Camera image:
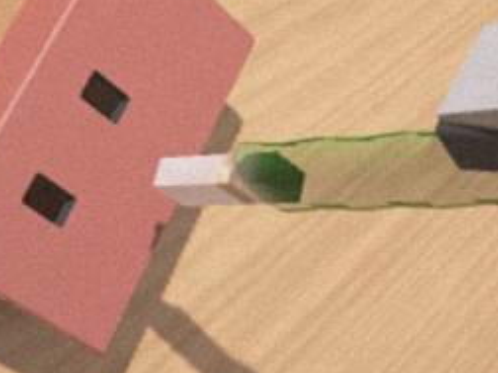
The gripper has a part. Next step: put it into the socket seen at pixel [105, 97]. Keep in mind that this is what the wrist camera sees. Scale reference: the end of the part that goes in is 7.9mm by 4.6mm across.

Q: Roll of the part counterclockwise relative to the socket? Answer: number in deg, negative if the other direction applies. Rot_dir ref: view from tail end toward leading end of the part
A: 6
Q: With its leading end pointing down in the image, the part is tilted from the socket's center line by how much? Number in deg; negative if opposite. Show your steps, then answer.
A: Leading end at [172, 182]
30 mm back along its center line: [344, 174]
If it were straight, that would be at [322, 197]
The difference has a component of 23.4 px up in the image
At about 7.69 px/mm, that's 23.4 / 7.69 = 3.0 mm
Its tail end leans asin(3.0 / 30) = 6° that way, so its leading end points down in the image
Answer: 6
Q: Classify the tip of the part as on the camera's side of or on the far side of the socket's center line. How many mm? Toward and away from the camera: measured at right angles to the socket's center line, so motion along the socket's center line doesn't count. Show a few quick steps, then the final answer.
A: Leading end at [172, 182], socket at [105, 97]
Gap along the axis ≈ 11.9 mm
Pushed straight in, it lands at [123, 177]
Its miss has a component of 23.8 px away from the camera
Scale that way ≈ 5.25 px/mm
Offset = 23.8 / 5.25 = 4.5 mm
Answer: Far side, 4.5 mm
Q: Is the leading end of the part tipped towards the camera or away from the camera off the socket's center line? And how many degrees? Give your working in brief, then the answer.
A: If it were straight, the part would be seen about 40° from end-on
It's seen about 49° from end-on
Its tail end leans 49 - 40 = 9° away from the camera, so its leading end points towards the camera
Answer: Towards, 9°
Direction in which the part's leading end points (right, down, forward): [-0.83, 0.11, 0.54]
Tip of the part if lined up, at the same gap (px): [154, 98]
